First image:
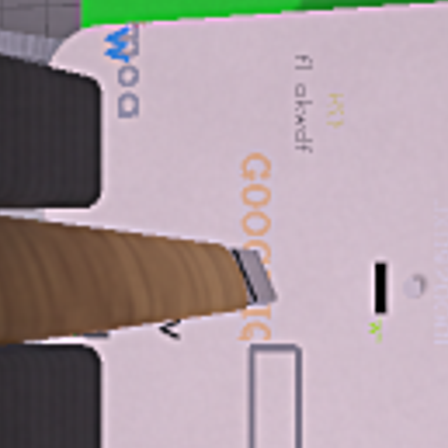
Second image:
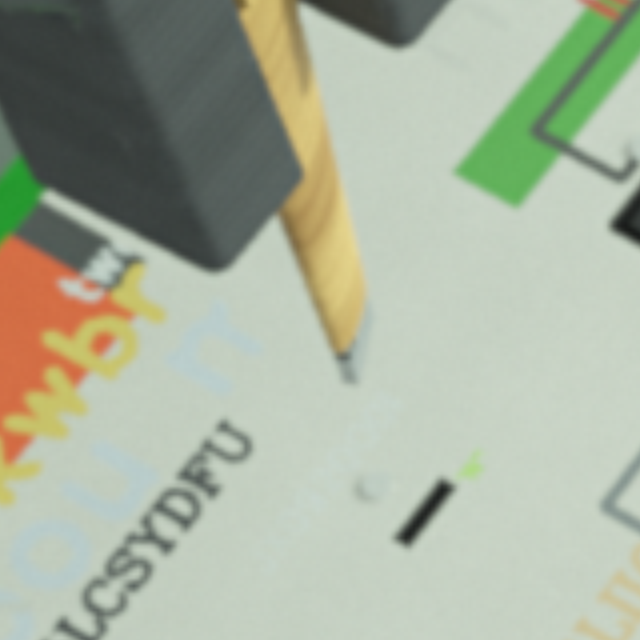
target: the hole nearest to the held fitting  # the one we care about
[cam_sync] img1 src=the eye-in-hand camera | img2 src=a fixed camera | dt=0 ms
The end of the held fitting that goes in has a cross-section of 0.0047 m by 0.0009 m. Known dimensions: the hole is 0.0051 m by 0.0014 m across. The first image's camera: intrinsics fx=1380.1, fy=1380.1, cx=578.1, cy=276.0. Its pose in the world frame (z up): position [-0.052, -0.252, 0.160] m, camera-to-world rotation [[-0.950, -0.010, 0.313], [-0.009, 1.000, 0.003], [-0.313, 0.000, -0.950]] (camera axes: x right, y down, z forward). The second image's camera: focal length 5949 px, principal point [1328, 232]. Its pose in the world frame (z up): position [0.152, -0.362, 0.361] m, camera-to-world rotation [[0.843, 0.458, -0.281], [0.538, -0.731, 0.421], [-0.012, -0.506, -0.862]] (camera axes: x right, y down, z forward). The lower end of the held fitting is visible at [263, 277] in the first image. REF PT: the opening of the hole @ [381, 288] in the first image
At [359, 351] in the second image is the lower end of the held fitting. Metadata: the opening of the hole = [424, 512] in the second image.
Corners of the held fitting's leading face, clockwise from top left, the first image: [248, 254], [257, 249], [278, 299], [270, 304]
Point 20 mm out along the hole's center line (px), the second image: [376, 354]
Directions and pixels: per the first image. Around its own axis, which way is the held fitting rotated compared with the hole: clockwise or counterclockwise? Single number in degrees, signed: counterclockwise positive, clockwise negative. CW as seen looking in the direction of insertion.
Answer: 26
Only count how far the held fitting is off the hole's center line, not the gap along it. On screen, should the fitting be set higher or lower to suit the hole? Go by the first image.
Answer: lower
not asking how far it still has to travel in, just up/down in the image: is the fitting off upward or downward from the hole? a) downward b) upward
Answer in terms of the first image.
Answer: b
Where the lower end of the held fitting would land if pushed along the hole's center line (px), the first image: [381, 276]
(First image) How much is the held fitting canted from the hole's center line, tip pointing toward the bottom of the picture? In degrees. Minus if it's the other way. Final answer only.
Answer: 0
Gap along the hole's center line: 22.0 mm
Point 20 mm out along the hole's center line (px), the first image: [275, 290]
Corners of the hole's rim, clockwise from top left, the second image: [440, 476], [458, 486], [409, 549], [391, 539]
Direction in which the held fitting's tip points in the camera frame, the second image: [0.01, 0.51, 0.86]
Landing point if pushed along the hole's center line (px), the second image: [413, 526]
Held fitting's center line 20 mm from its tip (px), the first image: [112, 277]
